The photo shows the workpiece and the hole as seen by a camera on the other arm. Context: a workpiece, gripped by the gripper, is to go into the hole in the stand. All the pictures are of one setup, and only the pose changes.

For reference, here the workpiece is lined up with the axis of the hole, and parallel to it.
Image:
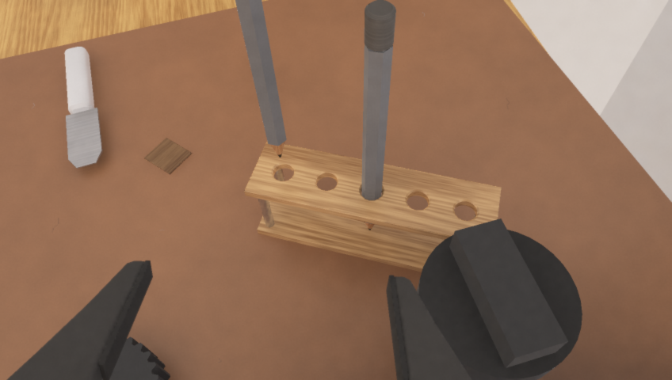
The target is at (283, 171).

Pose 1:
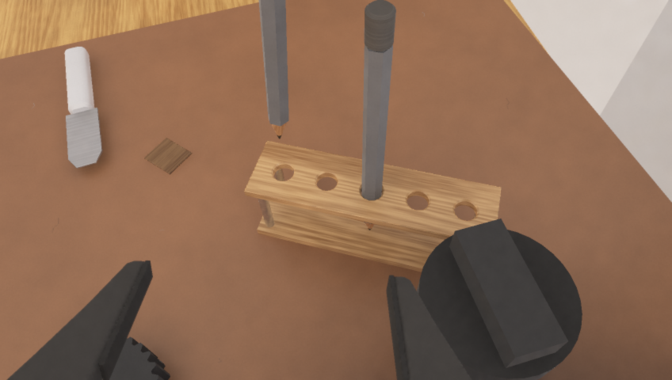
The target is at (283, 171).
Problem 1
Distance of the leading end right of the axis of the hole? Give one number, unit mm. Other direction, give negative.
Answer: 1
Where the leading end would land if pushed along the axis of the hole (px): (284, 164)

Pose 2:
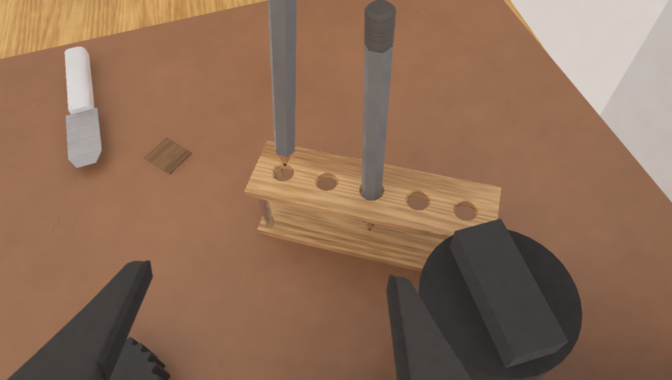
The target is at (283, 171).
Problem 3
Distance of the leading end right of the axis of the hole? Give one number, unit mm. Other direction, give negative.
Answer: 1
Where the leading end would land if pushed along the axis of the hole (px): (286, 172)

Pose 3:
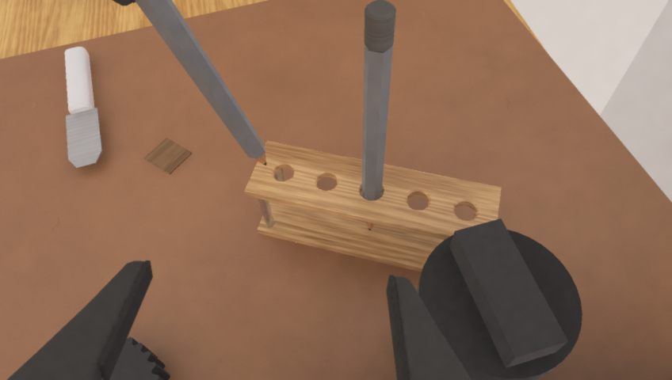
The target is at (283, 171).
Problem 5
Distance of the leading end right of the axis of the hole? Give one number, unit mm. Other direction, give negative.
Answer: -8
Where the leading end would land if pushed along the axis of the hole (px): (265, 164)

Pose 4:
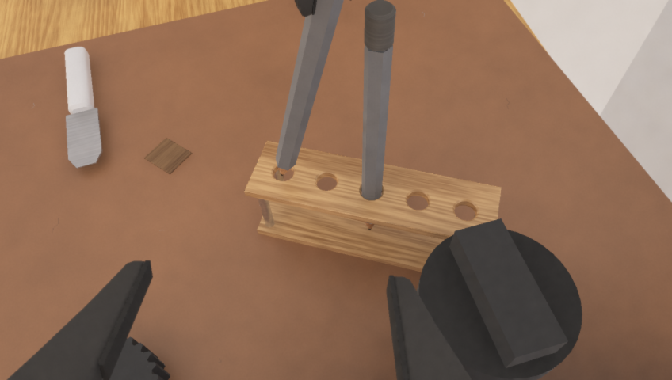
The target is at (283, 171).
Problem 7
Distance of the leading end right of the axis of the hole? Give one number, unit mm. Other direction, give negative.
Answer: -1
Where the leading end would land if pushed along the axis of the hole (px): (282, 176)

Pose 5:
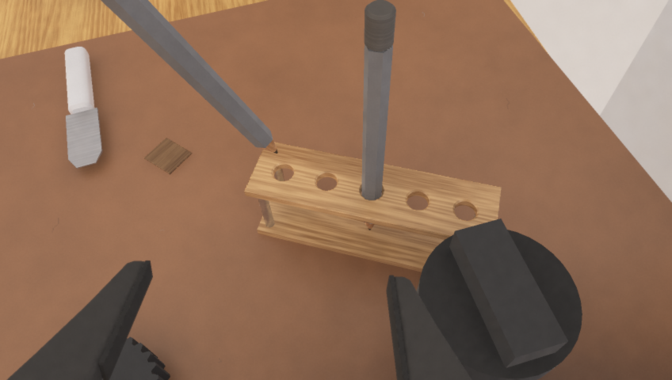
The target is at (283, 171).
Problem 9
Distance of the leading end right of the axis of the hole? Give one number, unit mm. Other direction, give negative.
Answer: -1
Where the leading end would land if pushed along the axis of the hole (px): (281, 174)

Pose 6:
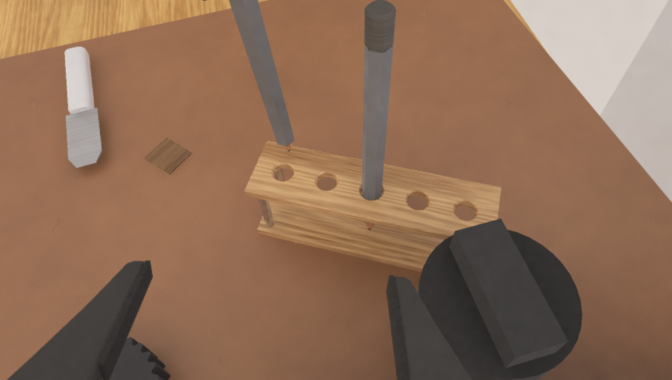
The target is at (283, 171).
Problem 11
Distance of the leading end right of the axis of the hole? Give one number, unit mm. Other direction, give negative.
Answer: 5
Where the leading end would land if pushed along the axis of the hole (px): (289, 151)

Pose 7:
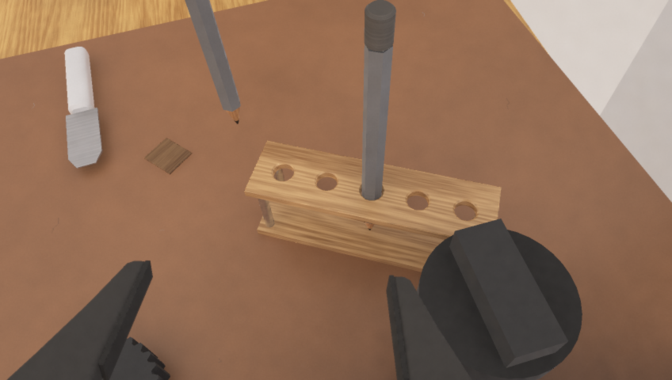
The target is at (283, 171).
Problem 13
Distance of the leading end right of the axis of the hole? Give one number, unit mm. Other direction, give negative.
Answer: -16
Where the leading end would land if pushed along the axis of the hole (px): (241, 135)
